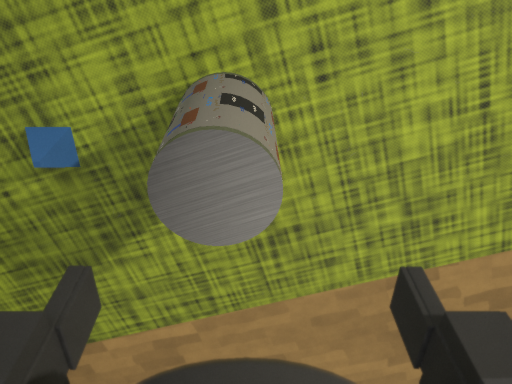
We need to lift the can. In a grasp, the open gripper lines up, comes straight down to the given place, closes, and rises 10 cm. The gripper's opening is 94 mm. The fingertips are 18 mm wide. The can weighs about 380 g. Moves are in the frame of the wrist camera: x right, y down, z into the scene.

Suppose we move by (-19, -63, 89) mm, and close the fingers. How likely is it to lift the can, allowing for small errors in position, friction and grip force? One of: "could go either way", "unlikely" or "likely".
could go either way
